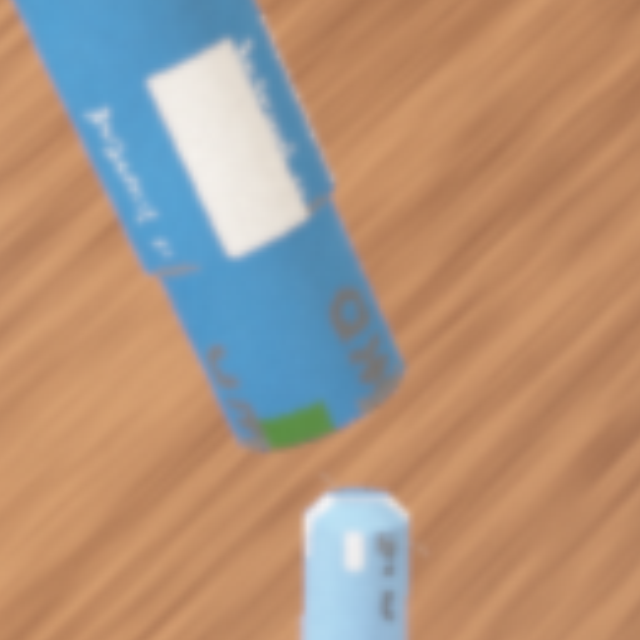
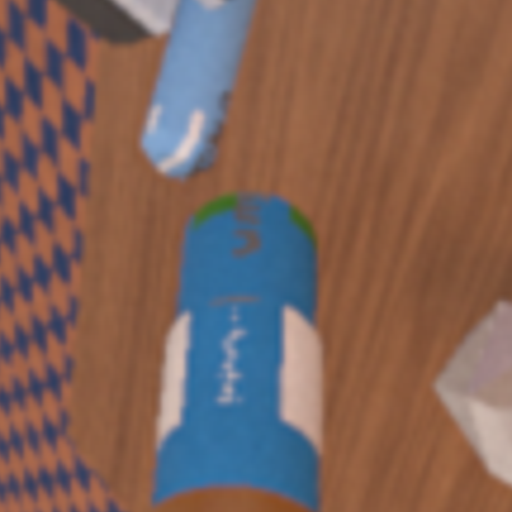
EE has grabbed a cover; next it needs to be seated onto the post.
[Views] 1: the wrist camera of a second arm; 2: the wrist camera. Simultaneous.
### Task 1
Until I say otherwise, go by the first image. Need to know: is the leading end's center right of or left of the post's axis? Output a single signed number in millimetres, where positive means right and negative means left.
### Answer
-2.8
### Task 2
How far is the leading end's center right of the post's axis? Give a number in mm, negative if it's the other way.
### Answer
-2.8
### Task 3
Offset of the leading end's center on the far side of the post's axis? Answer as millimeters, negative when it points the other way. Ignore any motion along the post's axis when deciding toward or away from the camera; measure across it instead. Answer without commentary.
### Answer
+9.5
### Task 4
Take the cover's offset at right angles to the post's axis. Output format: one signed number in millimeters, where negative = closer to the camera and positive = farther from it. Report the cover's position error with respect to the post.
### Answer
9.5
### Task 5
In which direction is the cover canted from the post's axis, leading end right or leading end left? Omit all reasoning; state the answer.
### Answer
right
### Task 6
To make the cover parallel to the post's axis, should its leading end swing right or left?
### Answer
left
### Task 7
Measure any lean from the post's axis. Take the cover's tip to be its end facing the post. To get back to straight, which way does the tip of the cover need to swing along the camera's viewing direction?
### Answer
Toward the camera
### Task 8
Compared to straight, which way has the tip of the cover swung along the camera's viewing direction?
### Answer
Away from the camera
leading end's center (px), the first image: (322, 405)
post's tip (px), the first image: (358, 496)
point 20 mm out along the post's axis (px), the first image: (364, 216)
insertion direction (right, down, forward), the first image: [-0.02, 0.96, 0.29]
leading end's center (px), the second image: (250, 245)
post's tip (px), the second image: (174, 166)
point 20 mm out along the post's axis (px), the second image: (123, 354)
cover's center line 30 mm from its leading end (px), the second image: (237, 477)
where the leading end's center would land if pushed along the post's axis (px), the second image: (260, 207)
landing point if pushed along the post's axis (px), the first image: (321, 458)
